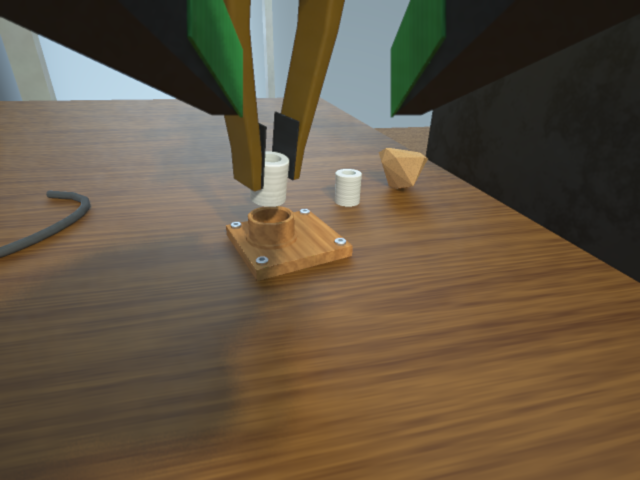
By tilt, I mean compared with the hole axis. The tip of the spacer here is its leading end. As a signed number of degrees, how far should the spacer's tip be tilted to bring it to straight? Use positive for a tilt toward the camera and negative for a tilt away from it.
+6°
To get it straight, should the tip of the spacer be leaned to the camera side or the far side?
Lean it 6° to the camera side.
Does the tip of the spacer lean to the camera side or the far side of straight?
It leans to the far side, by 6°.
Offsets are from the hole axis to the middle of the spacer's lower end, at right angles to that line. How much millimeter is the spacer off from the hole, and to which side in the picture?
1.3 mm to the left
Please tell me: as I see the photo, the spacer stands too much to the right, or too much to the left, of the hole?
Too much to the left
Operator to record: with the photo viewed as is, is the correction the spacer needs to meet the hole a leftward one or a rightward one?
Rightward
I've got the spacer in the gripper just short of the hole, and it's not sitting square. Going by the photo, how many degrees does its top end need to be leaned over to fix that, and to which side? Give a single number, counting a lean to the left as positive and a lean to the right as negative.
6°
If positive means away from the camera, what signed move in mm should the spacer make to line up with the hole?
+3.5 mm
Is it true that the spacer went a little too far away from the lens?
No
